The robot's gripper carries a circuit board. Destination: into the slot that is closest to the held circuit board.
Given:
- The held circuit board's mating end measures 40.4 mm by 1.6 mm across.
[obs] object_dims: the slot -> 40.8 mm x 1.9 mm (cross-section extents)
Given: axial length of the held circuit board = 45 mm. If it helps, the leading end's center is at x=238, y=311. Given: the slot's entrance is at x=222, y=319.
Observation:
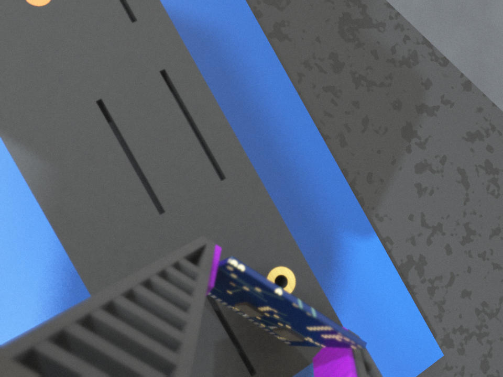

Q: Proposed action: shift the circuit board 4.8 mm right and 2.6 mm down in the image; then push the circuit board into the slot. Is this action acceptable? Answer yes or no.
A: No. That move goes the wrong way. Swing the circuit board's back end 6 deg left and 7 deg down in the image, pivoting on its leading end. Twist it 28 deg clockwise, as seen from its back end. Move the circuit board 4.8 mm left and 2.6 mm down in the image. Then push it straight in.
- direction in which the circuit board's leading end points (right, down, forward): [-0.35, 0.24, 0.90]
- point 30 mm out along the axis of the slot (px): x=245, y=331
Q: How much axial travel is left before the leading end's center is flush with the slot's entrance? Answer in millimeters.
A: Unclear from nearly end-on: roughly 0 to 13 mm. A look from the side would settle it.
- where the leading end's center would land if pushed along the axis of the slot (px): x=237, y=310
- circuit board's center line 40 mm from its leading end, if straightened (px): x=276, y=326
